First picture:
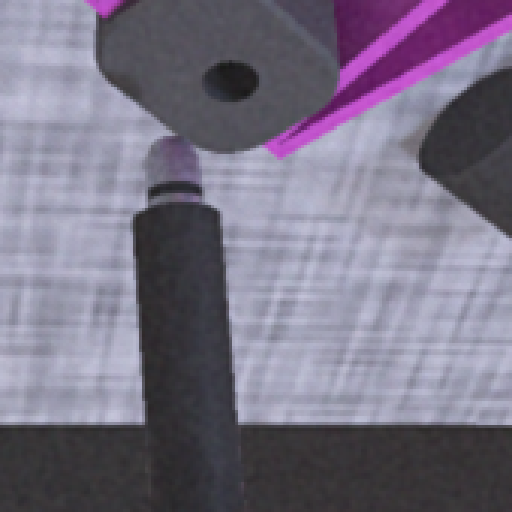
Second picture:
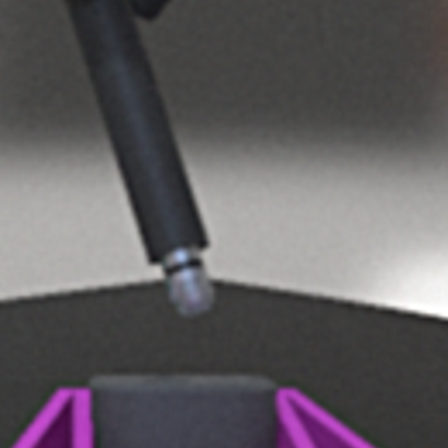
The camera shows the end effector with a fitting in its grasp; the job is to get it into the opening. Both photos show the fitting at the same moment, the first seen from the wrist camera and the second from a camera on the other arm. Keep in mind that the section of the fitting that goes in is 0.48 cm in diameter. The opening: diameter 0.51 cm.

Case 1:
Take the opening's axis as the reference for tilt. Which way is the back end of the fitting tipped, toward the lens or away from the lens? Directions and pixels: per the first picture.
Away from the lens
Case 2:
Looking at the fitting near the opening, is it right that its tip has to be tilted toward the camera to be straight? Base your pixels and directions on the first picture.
No
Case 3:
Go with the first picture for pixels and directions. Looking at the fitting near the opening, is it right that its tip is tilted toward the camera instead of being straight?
Yes
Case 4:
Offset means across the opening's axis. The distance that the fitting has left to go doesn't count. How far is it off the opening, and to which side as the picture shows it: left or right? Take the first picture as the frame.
5.2 mm to the left
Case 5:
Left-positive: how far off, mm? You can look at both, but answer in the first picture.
5.2 mm
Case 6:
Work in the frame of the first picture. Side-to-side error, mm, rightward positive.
-5.2 mm
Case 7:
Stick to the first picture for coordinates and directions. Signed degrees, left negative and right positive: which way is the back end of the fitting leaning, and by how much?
+2.9°
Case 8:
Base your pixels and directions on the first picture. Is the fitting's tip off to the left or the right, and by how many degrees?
The left, 2.9°
